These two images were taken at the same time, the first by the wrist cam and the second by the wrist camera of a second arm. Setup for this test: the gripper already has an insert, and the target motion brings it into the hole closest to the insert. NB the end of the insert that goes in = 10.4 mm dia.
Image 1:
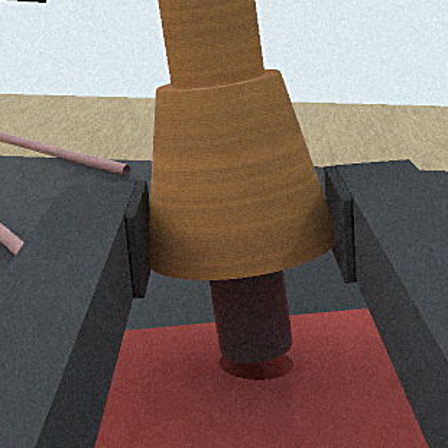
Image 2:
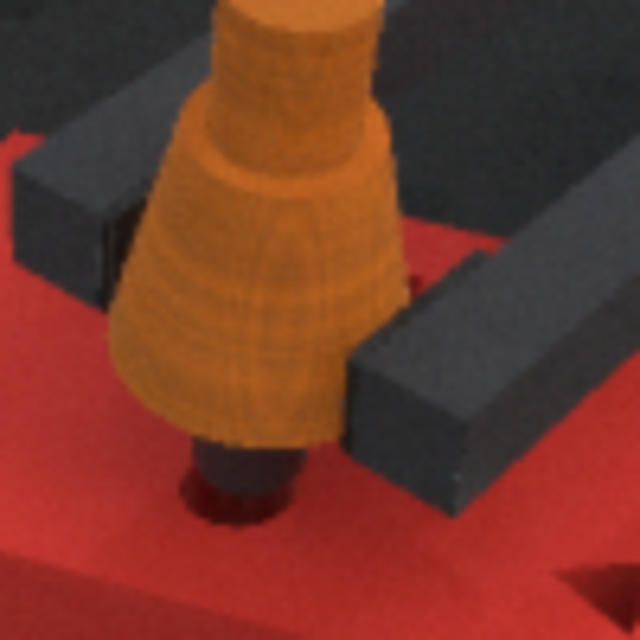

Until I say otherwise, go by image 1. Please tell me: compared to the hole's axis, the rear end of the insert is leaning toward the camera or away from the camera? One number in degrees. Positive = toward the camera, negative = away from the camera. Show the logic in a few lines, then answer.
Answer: If it were straight, the insert would be seen about 65° from end-on
It's seen about 67° from end-on
Its rear end leans 67 - 65 = 2° away from the camera, so its tip points toward the camera
=> -2
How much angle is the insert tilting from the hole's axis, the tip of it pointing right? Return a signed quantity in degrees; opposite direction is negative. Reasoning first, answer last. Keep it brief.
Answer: Tip at (256, 348)
30 mm back along its center line: (226, 142)
If it were straight, that would be at (262, 141)
The difference has a component of 35.8 px left
At about 7.46 px/mm, that's 35.8 / 7.46 = 4.8 mm
Its rear end leans asin(4.8 / 30) = 9° that way, so its tip points right
=> 9
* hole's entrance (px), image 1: (256, 362)
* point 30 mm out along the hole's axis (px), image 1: (262, 159)
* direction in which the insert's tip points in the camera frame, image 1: [0.15, 0.96, 0.22]
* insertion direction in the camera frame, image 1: [-0.01, 0.97, 0.25]
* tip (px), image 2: (248, 455)
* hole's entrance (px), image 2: (238, 487)
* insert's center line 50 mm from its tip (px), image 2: (298, 12)
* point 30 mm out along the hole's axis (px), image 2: (226, 215)
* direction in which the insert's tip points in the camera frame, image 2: [-0.11, 0.60, 0.79]
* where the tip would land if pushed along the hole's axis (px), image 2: (249, 479)
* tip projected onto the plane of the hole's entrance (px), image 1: (256, 367)
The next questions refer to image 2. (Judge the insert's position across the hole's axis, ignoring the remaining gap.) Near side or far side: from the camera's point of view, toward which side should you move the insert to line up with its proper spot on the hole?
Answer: Near side
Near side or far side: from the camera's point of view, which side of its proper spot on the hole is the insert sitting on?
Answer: Far side
